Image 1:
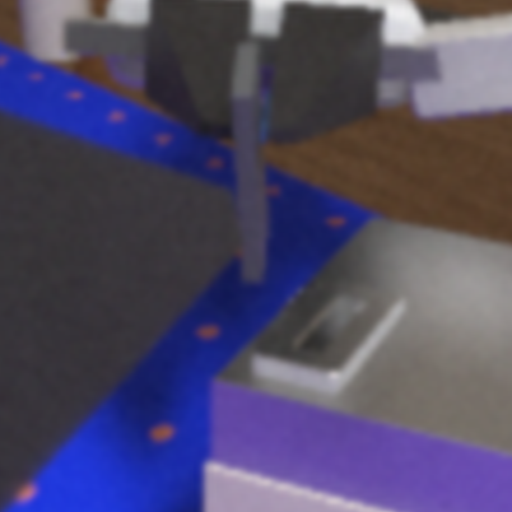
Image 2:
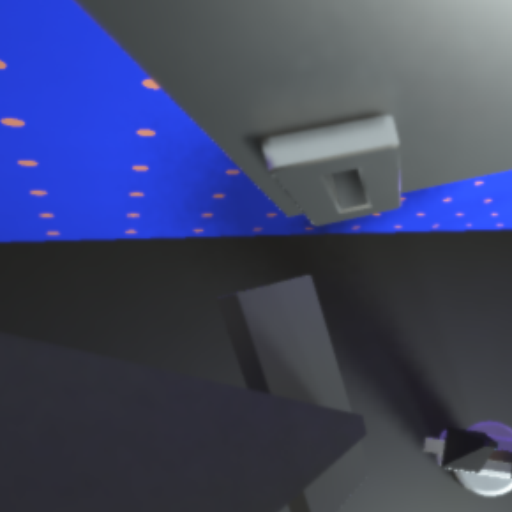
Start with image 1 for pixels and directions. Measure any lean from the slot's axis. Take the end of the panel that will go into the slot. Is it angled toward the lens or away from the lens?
Away from the lens
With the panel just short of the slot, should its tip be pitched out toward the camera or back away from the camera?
Out toward the camera
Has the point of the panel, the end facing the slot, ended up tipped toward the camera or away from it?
Away from it
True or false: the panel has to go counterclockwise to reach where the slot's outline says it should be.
False.
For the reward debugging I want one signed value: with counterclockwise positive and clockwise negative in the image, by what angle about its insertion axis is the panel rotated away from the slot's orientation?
24°
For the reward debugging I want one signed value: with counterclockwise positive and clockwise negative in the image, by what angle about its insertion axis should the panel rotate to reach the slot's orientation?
-24°
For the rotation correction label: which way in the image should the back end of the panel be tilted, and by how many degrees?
Right, 3°
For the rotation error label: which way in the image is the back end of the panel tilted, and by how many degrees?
Left, 3°
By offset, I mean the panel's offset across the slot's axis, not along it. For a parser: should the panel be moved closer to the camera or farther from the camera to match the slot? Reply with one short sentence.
It should be moved closer to the camera.
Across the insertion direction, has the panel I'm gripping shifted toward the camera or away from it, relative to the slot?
It has shifted away from the camera.
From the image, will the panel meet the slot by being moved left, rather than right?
No
